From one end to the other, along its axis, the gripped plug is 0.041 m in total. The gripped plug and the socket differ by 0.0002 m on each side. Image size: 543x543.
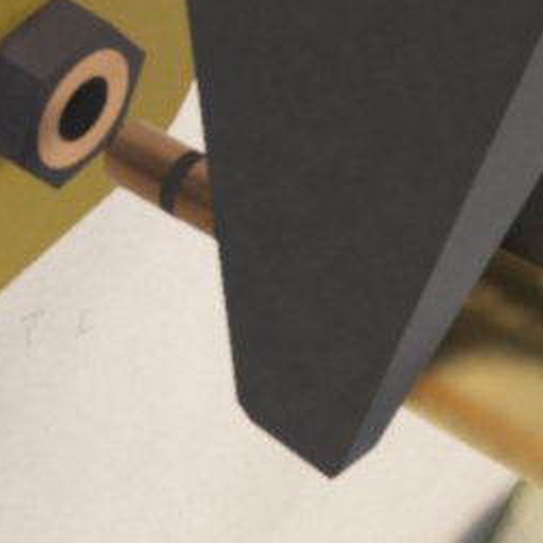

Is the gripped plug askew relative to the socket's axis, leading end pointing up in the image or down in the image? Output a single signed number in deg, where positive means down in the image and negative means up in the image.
3
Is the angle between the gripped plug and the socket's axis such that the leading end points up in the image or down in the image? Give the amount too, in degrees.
down, 3°
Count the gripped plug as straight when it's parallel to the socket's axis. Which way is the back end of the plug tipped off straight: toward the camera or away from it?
The back end is tipped toward the camera.
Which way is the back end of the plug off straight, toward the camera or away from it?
Toward the camera, by 2°.
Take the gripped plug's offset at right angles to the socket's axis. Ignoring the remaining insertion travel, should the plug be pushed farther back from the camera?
Yes.
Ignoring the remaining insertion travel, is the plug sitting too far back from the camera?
No.
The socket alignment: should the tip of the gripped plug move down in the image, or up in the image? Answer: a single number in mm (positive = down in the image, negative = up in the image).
-0.6
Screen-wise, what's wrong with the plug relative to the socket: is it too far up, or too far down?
It's too far down on the screen.
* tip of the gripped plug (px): (118,146)
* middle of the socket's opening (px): (82,109)
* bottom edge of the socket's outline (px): (62,141)
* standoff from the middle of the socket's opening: 3.4 mm
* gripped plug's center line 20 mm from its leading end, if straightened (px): (438,349)
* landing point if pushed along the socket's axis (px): (70,116)
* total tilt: 4°
